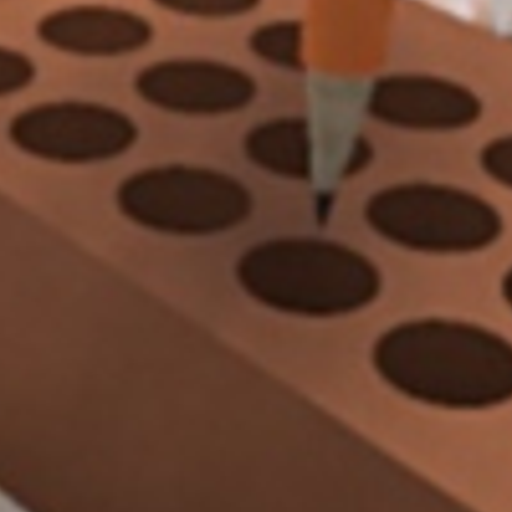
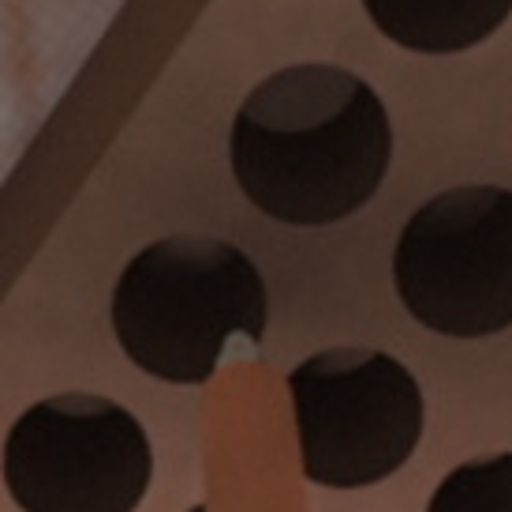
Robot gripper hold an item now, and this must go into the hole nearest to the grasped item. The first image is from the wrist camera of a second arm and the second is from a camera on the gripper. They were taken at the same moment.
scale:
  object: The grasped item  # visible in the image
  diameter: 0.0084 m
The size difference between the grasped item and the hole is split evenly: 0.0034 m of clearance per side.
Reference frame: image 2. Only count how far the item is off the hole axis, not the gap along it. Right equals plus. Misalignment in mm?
4 mm

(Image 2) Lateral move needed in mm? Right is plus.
-4 mm

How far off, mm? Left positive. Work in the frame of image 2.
-4 mm
